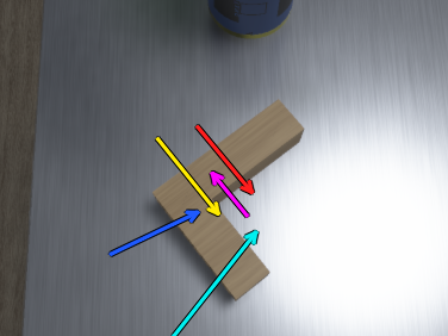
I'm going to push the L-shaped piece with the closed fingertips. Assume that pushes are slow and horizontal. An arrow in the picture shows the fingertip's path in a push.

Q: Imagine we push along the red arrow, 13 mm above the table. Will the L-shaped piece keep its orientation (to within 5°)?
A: No.

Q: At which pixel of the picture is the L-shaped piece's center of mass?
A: (227, 196)

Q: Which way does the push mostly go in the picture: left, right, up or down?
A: down

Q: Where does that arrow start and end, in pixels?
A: From (197, 126) to (251, 192)
